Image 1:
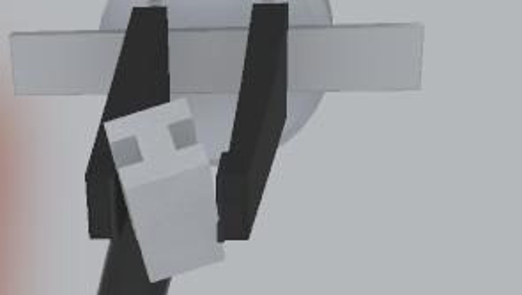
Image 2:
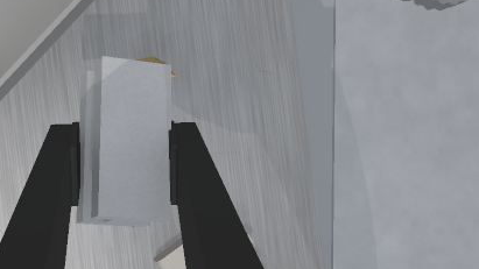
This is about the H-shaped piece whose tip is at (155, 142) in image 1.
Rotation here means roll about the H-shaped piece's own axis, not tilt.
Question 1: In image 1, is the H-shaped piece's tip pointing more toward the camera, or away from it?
Toward

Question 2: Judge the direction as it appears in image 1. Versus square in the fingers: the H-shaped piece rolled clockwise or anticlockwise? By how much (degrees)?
Anticlockwise, 19.8 degrees
